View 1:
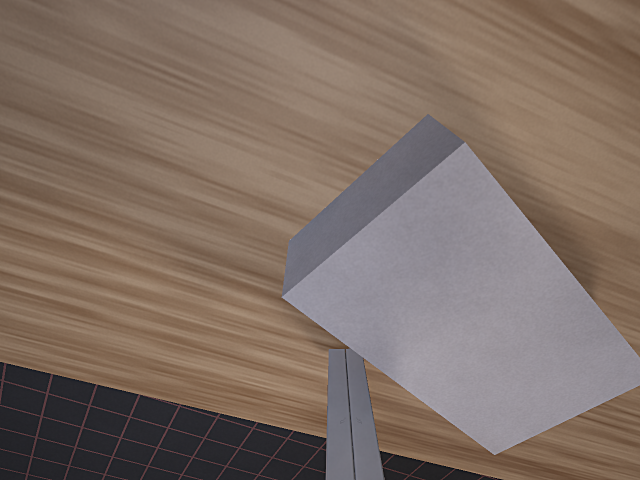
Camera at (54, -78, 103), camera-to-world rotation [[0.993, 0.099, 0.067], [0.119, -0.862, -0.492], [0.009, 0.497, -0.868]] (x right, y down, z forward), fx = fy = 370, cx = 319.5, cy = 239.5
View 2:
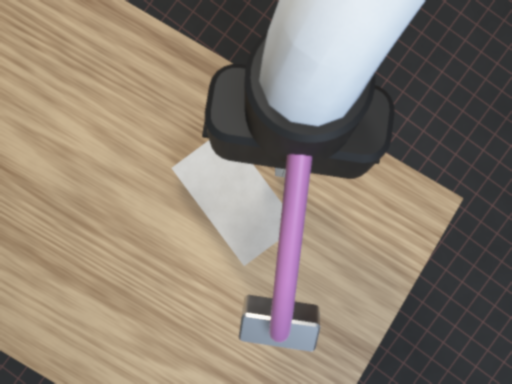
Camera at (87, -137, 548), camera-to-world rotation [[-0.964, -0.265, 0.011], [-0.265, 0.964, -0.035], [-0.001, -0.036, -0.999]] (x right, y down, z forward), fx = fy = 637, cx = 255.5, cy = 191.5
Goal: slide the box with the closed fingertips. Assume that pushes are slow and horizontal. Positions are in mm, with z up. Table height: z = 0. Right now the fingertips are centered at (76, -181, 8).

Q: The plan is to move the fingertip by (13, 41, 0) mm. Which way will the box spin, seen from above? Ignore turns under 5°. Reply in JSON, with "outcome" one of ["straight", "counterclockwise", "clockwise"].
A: {"outcome": "clockwise"}

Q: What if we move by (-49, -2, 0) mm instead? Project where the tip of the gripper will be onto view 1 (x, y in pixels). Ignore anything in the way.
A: (209, 357)

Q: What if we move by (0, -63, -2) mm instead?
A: (322, 456)

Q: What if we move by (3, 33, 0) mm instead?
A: (370, 291)

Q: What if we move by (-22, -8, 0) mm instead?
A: (281, 373)
